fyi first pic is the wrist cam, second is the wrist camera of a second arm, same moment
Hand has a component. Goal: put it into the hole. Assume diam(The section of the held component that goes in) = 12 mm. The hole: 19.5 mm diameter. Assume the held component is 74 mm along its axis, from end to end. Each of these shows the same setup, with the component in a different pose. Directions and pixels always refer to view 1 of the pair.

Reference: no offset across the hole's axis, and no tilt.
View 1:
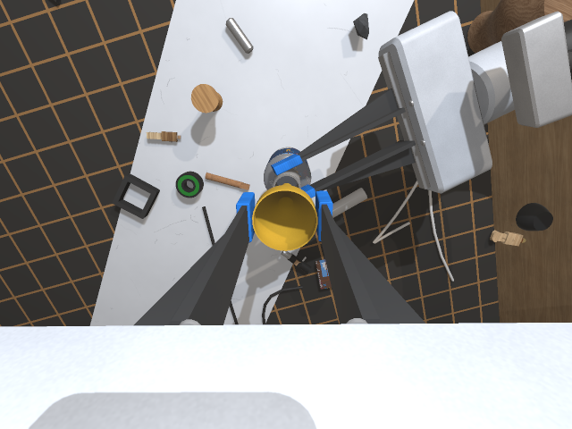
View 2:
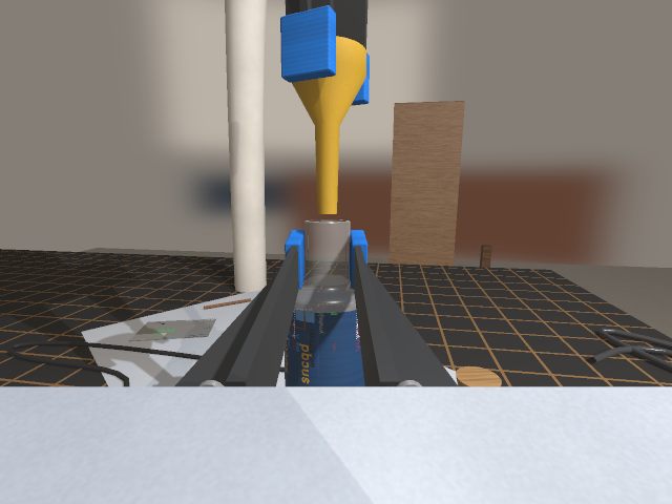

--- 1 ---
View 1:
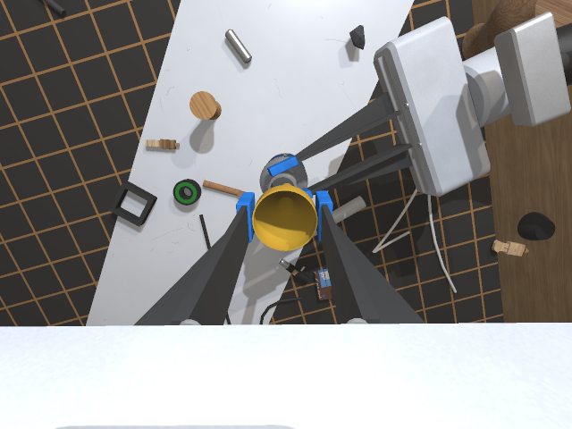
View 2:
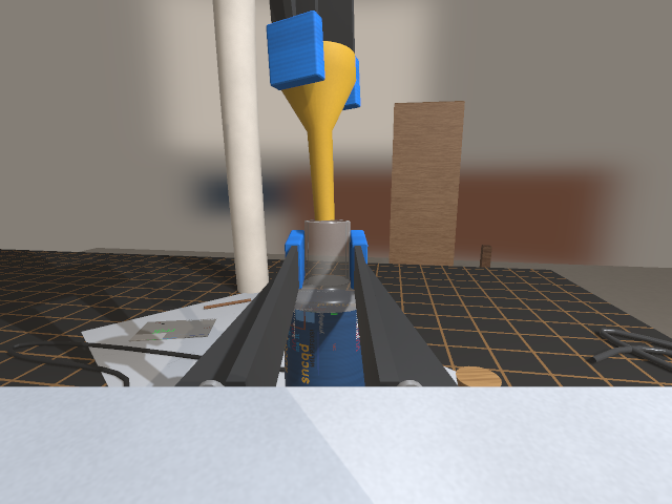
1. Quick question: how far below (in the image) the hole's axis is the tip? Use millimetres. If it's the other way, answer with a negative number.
0
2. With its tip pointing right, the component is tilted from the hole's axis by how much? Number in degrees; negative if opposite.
0
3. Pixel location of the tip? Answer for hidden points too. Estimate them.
(286, 189)
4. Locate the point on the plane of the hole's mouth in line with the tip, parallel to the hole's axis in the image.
(286, 188)

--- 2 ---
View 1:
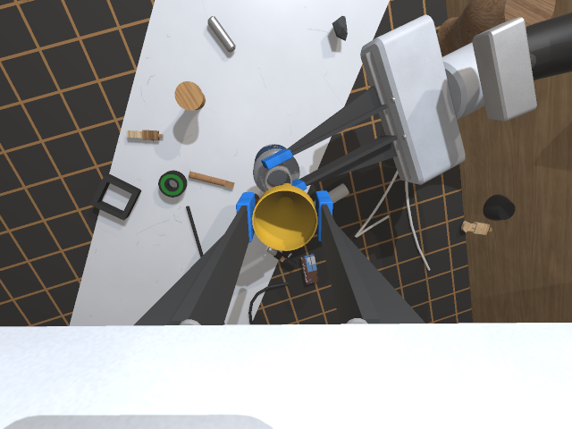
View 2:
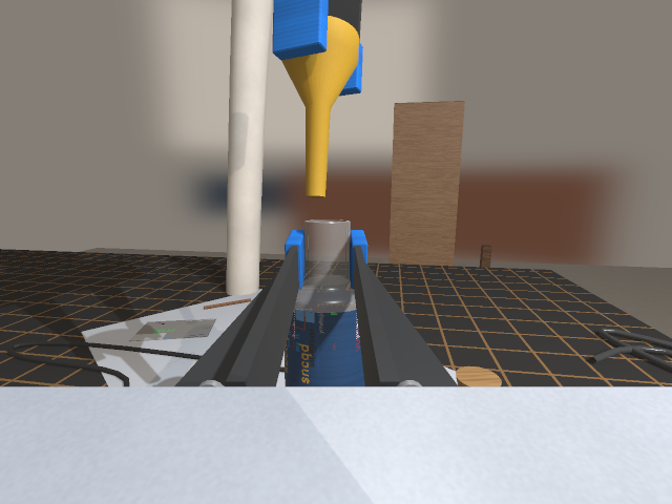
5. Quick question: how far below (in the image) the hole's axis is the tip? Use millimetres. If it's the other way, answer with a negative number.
4
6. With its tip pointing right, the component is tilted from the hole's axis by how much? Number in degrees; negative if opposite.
5
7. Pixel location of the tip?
(286, 189)
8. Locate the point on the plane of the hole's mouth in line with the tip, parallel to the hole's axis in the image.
(285, 185)

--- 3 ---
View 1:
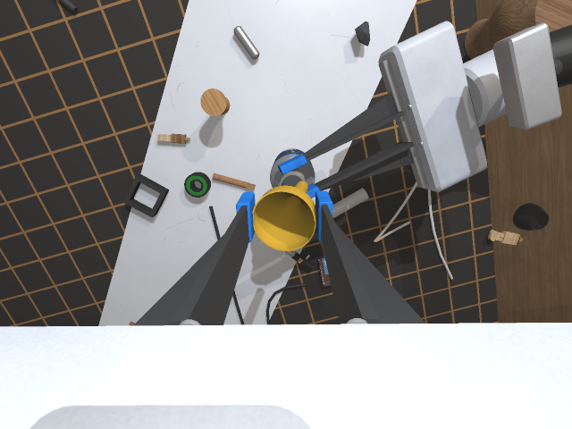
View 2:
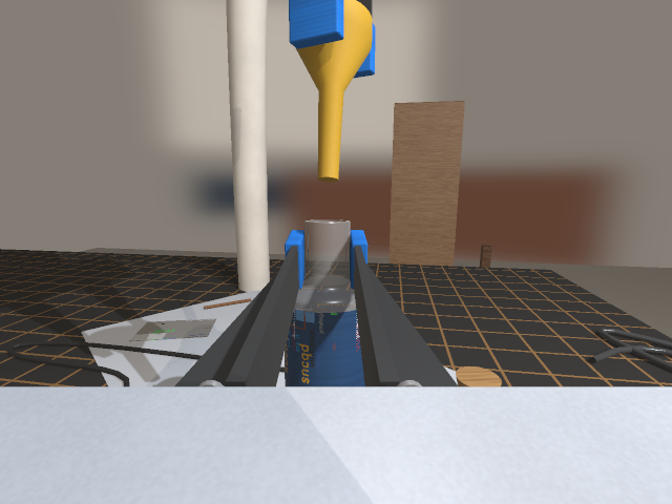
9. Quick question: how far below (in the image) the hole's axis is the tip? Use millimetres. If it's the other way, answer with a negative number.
-4
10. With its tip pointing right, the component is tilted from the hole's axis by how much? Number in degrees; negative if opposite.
10
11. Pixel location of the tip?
(302, 186)
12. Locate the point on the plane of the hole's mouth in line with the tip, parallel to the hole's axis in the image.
(301, 181)
